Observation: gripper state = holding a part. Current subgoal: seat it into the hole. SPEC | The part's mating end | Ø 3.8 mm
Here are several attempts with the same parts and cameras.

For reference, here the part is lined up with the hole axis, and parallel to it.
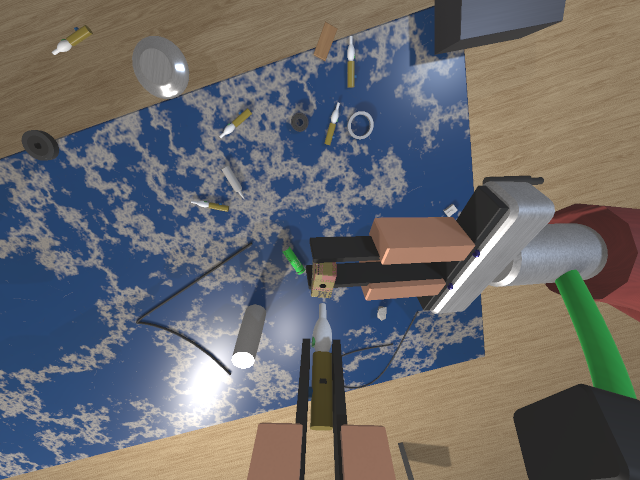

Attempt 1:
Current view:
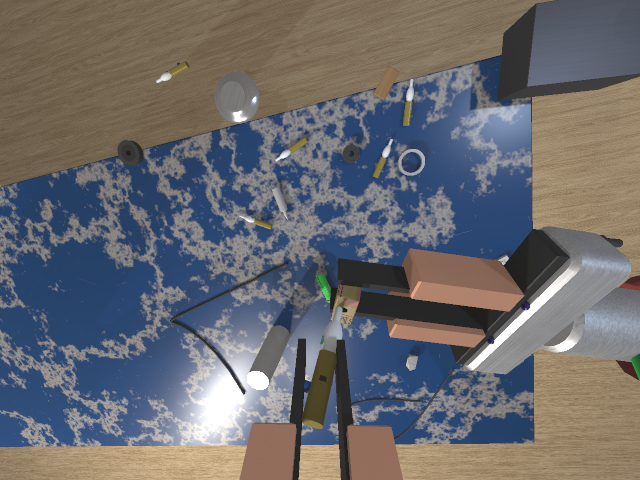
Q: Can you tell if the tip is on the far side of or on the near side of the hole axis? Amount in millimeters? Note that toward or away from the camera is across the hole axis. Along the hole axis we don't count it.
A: Near side, 1 mm
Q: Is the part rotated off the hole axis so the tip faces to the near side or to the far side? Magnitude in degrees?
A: Near side, 2 degrees
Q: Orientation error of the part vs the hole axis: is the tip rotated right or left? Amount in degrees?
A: Right, 1 degree
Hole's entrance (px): [343, 310]

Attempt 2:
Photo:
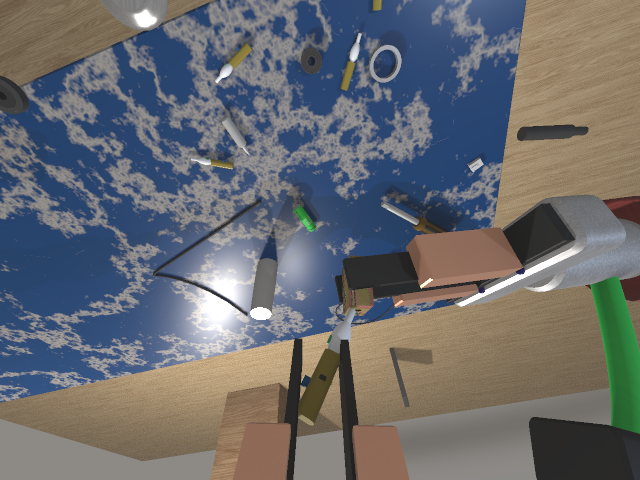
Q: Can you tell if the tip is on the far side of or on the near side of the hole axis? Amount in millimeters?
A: Near side, 5 mm
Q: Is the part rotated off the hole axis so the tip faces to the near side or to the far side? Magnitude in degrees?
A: Far side, 22 degrees
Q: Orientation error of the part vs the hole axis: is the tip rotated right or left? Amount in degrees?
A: Right, 22 degrees
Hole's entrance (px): [357, 310]

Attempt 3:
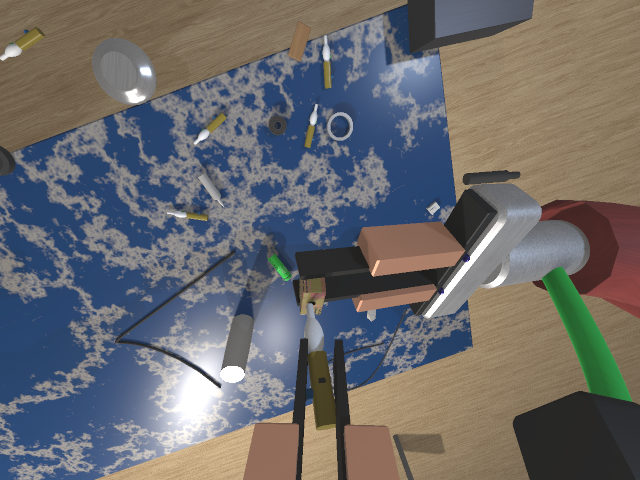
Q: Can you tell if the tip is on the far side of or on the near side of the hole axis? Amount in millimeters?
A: 0 mm
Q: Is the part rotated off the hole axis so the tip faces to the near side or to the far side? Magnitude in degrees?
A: 0 degrees
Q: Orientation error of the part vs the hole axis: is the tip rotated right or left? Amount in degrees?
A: Left, 5 degrees
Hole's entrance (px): [312, 303]

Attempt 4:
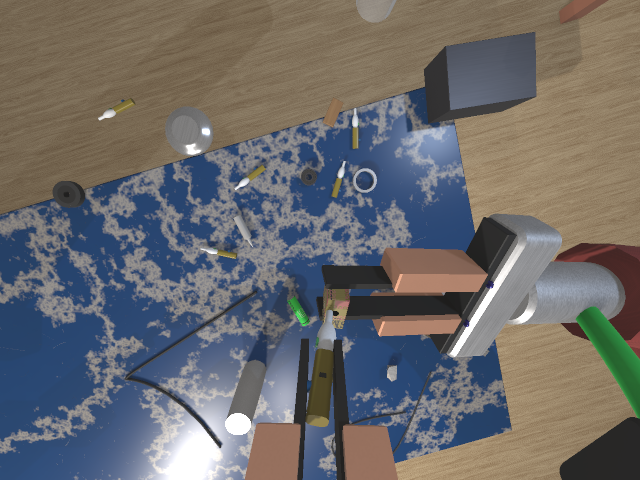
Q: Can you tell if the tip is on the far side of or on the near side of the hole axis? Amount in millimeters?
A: Near side, 1 mm
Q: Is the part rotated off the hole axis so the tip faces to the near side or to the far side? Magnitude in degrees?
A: 0 degrees
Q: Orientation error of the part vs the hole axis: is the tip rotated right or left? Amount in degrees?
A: Right, 5 degrees
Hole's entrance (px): [335, 313]

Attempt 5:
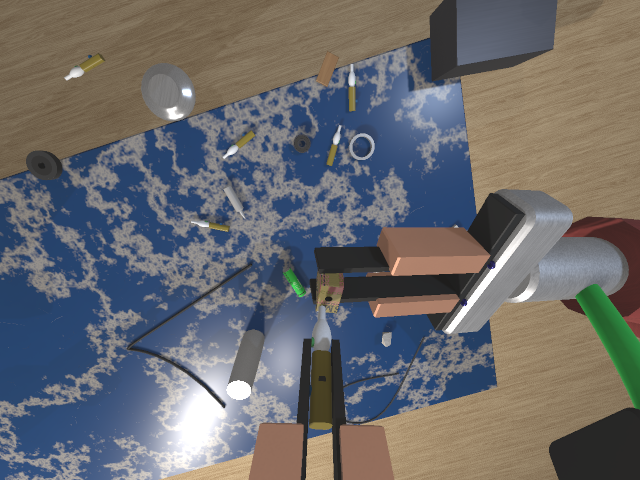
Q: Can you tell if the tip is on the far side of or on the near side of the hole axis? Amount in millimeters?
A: Far side, 7 mm
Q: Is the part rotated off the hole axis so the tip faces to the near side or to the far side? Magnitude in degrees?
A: 0 degrees
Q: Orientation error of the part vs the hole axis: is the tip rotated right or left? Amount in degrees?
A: 0 degrees
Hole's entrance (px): [328, 299]
